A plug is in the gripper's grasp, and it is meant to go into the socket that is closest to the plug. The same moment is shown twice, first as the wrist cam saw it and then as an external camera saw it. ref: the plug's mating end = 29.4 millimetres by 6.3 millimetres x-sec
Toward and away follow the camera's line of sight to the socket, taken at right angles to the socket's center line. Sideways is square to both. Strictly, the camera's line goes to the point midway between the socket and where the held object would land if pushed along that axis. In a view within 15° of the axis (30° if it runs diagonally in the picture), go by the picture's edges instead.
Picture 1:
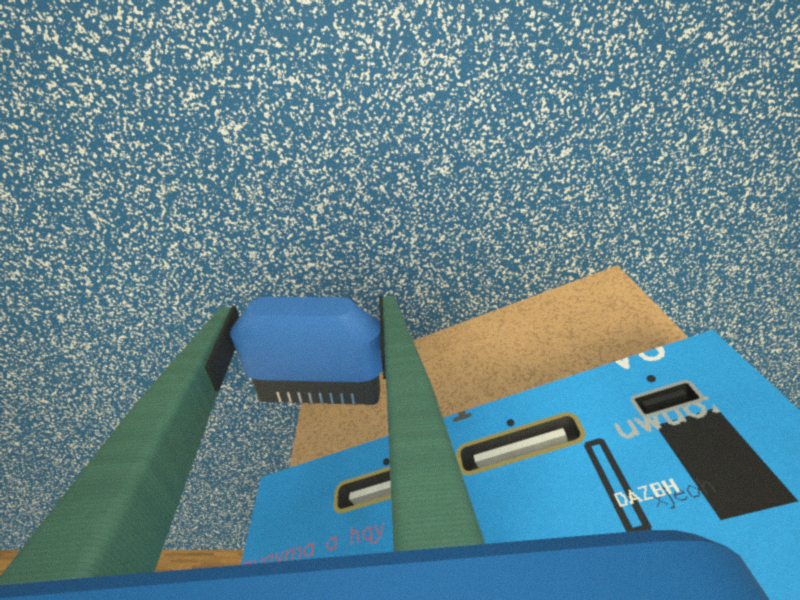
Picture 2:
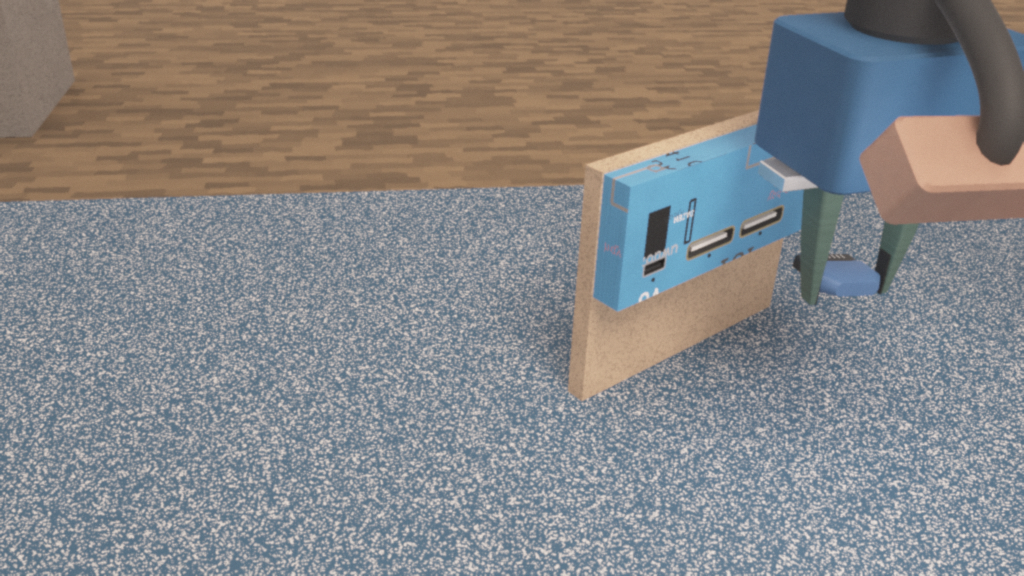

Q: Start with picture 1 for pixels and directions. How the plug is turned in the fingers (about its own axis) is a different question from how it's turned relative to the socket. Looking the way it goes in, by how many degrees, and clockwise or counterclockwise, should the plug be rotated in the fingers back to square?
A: It should be rotated 7° counterclockwise back to square.

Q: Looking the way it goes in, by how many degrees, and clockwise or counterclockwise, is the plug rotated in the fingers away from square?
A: It's rotated 7° clockwise away from square.

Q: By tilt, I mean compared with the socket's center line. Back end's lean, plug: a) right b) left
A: a

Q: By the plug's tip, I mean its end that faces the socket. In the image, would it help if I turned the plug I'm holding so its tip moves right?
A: Yes

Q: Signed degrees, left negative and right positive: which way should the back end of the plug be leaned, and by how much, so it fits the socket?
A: -17°

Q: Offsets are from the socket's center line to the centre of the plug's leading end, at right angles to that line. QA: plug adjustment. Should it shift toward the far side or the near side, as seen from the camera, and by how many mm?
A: Near side, 8 mm

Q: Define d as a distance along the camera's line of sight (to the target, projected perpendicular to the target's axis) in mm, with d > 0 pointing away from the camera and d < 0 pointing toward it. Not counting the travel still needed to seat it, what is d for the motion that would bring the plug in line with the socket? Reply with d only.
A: -8

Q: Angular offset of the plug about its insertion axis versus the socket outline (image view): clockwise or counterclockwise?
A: clockwise

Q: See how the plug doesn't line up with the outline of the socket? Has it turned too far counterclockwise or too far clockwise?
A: clockwise

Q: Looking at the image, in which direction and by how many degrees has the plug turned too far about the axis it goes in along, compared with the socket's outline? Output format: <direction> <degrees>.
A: clockwise 7
